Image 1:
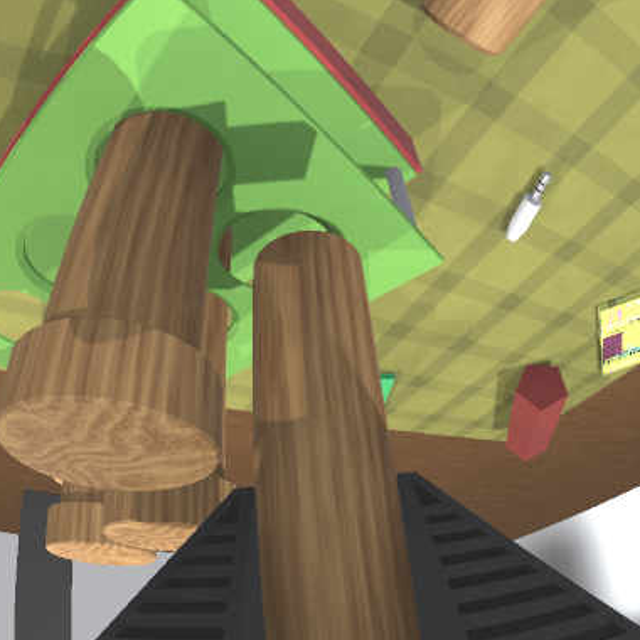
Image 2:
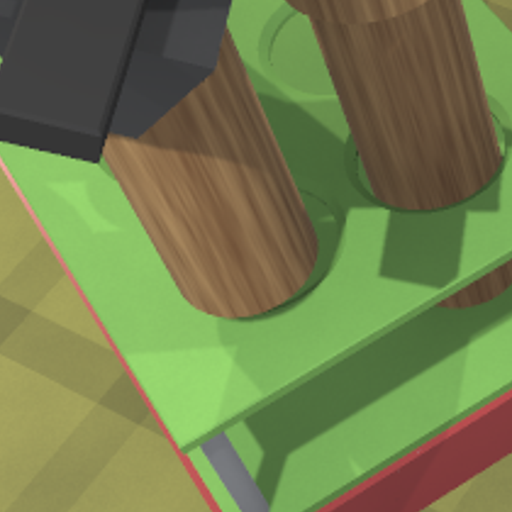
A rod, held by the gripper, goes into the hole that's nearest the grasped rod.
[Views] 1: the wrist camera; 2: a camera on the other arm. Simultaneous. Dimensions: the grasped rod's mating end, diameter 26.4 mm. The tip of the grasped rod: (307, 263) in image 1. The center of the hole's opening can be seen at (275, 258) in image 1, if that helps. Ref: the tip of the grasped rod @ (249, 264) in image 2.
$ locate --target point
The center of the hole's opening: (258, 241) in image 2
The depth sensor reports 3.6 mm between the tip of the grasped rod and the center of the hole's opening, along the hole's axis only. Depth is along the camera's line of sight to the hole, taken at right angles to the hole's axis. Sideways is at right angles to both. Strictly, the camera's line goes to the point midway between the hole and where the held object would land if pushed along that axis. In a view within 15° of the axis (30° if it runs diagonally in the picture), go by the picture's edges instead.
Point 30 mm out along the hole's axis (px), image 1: (278, 359)
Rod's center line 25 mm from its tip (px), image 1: (313, 349)
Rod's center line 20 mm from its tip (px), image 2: (216, 196)
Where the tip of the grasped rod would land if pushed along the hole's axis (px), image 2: (255, 275)
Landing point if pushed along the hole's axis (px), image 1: (306, 253)
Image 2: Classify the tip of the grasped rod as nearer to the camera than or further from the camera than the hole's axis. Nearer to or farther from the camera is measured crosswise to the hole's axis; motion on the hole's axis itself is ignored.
Nearer
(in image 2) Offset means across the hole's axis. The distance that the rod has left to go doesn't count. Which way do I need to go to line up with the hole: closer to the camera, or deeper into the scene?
Deeper into the scene.
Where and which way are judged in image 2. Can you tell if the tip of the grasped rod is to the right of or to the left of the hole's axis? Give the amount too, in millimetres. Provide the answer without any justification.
3 mm left
